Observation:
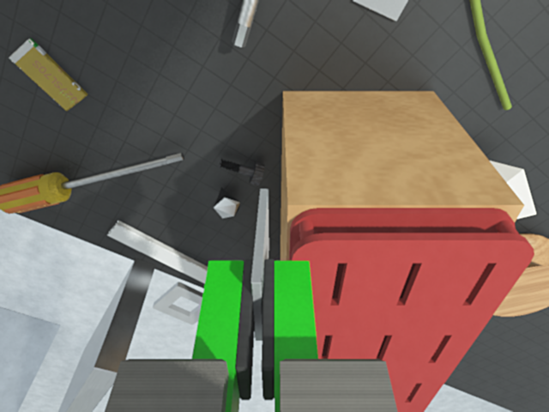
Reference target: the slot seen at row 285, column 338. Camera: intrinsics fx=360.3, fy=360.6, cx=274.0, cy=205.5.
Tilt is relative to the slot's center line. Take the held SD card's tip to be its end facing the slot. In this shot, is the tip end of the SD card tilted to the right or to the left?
It's tilted to the right.

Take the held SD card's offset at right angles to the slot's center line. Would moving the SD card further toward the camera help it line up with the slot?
No

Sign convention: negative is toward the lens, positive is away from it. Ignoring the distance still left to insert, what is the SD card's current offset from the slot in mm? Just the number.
-37

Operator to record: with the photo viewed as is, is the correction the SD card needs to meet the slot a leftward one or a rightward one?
Rightward
